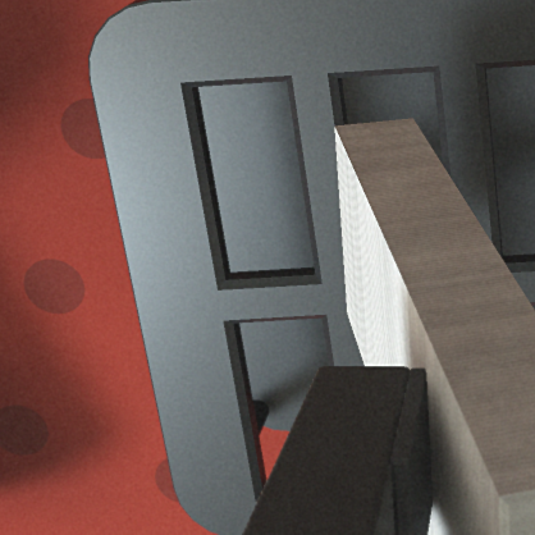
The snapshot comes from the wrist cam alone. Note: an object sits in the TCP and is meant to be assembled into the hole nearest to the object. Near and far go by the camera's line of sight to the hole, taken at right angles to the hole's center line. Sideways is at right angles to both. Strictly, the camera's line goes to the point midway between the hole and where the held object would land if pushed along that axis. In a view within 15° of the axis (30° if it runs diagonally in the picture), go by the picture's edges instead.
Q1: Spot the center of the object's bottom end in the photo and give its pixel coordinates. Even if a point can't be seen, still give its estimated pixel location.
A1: (378, 216)
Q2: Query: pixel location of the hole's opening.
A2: (396, 177)
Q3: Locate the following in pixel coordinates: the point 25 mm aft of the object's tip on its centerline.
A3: (413, 292)
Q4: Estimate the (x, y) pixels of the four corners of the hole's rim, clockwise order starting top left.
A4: (336, 80), (432, 74), (453, 269), (362, 275)
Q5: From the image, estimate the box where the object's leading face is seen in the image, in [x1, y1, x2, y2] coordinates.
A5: [338, 121, 416, 307]
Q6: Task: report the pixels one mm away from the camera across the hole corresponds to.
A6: 5.8
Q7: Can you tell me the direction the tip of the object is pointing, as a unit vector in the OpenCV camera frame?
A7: [-0.31, -0.35, 0.88]
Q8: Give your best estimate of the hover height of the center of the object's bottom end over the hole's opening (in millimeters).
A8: 18.9 mm
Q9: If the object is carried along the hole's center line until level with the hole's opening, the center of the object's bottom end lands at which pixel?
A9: (395, 171)
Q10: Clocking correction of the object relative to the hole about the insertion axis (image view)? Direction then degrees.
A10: CCW 3.8 deg
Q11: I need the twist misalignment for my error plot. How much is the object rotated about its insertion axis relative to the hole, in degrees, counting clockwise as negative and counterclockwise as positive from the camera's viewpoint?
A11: -3.8°
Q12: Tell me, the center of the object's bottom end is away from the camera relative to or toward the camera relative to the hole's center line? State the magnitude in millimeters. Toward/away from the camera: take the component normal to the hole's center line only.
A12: Toward, 0.9 mm
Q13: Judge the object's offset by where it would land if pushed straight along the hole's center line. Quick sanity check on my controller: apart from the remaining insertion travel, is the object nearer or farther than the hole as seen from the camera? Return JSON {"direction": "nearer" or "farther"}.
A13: {"direction": "nearer"}
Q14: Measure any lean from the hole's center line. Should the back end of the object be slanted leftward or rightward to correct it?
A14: It should be slanted leftward.
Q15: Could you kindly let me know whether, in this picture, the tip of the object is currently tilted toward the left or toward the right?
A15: The tip is tilted toward the left.
